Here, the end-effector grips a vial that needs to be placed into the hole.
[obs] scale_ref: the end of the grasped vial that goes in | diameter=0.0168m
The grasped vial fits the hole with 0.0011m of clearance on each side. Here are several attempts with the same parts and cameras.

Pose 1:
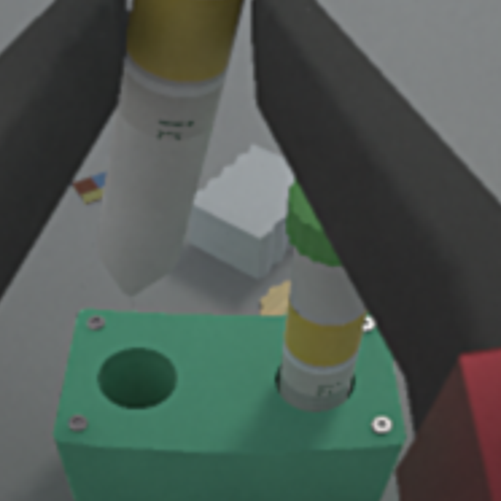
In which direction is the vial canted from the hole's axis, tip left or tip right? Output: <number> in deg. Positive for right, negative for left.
-9
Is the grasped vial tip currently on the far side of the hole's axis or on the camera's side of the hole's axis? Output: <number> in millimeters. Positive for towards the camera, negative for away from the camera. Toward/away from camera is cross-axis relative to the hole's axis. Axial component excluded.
-4
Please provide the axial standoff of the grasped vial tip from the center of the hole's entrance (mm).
30 mm

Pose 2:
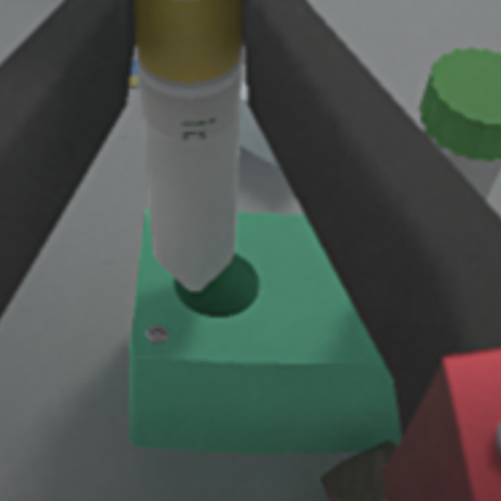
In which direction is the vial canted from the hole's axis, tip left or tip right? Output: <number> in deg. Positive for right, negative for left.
5
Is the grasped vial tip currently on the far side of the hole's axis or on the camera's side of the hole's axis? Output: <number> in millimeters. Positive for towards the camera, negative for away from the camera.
1
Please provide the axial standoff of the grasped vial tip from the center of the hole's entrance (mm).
0 mm

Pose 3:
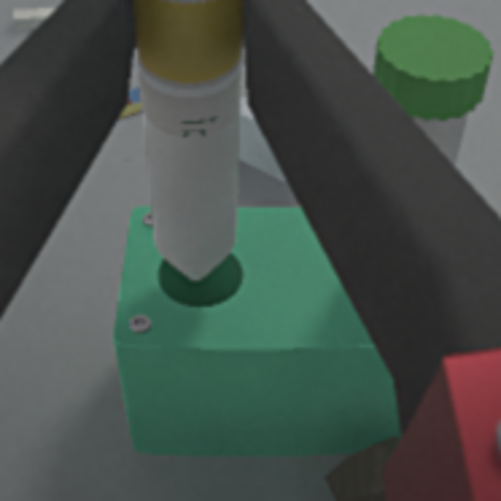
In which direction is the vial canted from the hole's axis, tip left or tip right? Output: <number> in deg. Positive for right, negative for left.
0
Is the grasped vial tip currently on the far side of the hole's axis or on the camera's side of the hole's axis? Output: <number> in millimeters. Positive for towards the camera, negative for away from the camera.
0
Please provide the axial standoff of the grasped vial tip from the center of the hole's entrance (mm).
0 mm

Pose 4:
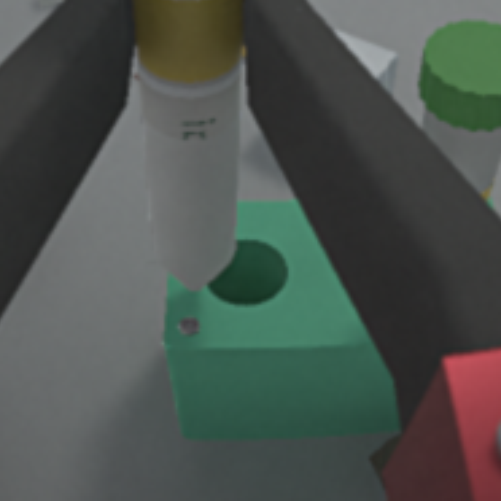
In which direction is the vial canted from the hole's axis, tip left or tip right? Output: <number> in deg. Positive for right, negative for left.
-2
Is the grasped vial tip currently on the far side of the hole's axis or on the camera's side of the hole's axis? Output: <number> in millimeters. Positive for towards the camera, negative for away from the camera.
4
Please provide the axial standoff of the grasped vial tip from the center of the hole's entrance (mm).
2 mm

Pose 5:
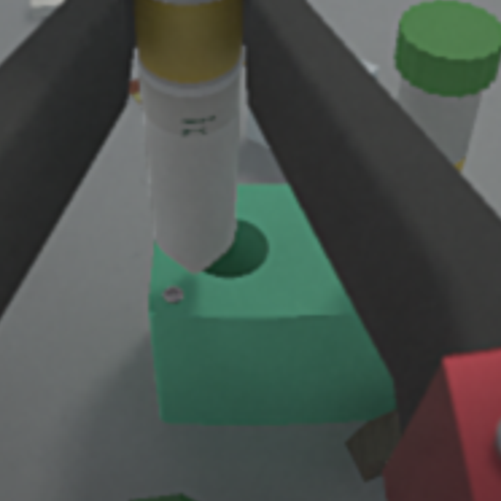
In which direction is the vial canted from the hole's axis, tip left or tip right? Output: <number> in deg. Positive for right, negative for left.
0
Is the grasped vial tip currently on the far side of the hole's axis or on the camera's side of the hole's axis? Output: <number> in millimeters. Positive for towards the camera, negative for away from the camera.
8
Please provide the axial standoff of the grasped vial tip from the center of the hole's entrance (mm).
3 mm

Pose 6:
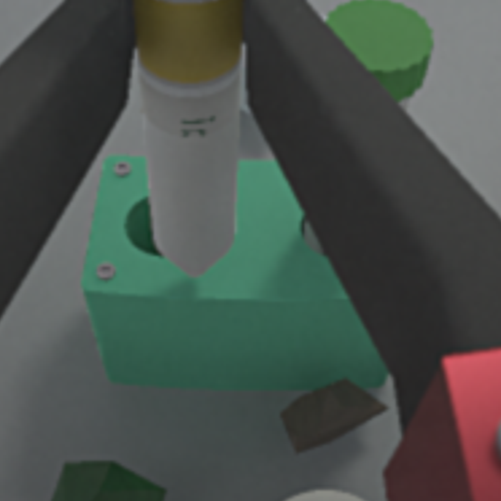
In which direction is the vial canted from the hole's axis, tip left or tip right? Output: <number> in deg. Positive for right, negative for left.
0
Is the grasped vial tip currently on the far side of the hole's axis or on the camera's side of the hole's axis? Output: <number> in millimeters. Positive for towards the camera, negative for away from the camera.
15
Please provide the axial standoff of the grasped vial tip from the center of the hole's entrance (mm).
3 mm

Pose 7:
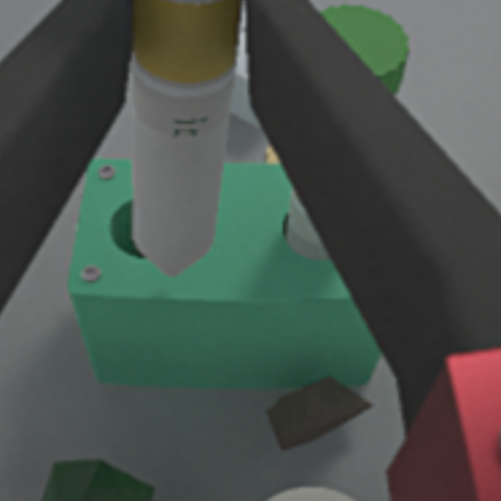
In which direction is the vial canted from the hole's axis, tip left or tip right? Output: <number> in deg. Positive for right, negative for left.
-4
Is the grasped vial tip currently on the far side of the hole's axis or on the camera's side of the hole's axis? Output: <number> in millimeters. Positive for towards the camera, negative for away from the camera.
17
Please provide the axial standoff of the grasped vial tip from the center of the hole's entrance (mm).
6 mm
